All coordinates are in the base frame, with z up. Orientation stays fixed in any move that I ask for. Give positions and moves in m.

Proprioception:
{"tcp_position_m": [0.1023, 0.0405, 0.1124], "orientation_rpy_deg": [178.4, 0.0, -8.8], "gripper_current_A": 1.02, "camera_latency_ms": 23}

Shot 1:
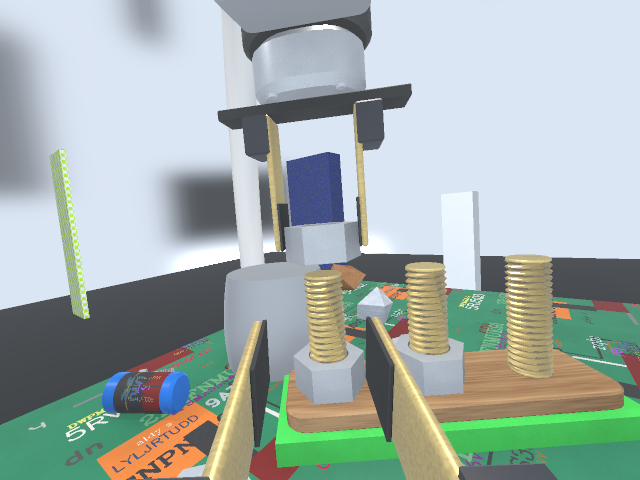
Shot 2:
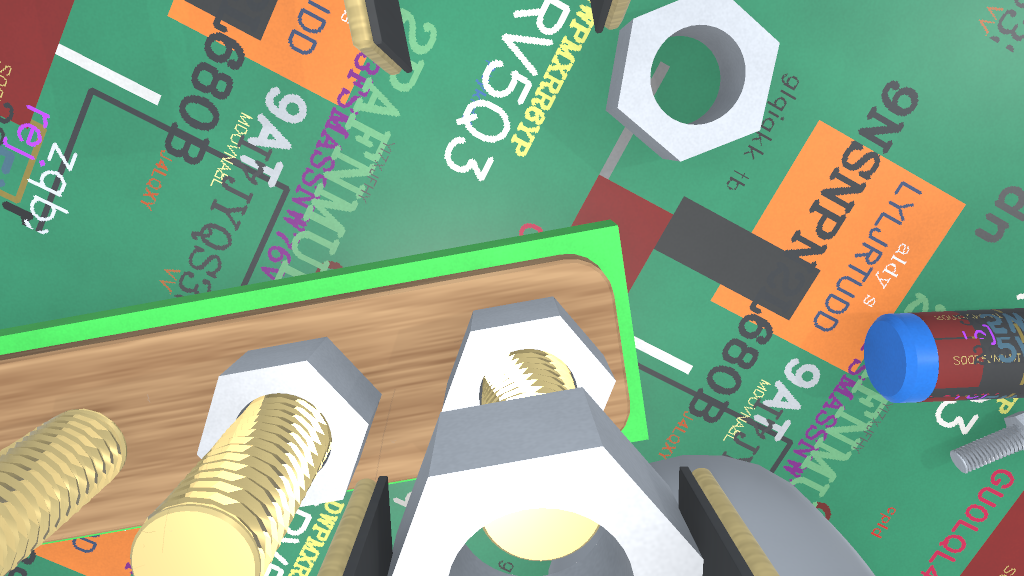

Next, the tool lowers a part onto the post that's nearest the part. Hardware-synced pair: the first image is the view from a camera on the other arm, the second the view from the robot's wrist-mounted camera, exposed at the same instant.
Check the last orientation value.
[178.4, 0.0, -8.8]
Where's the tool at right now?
[0.1023, 0.0405, 0.1124]
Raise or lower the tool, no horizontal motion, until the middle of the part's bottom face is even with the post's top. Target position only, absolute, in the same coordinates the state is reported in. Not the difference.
[0.1023, 0.0405, 0.1024]
